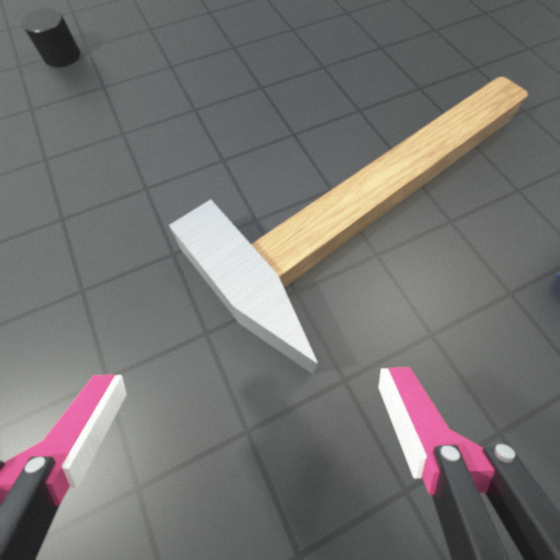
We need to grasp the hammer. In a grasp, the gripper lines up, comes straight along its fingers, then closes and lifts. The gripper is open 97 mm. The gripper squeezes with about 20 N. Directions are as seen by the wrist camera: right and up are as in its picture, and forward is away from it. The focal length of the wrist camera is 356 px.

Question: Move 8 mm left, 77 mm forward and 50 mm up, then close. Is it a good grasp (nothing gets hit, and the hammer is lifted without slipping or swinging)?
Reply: No

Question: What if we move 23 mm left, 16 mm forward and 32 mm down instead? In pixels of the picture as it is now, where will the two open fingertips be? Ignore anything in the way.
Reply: (86, 448) and (314, 442)

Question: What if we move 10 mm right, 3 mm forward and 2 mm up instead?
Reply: (154, 377) and (404, 370)

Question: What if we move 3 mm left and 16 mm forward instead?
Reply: (133, 373) and (361, 367)

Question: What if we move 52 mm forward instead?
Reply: (168, 355) and (352, 350)

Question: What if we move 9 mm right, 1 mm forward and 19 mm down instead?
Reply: (149, 433) and (402, 426)

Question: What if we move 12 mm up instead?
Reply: (124, 353) and (379, 347)
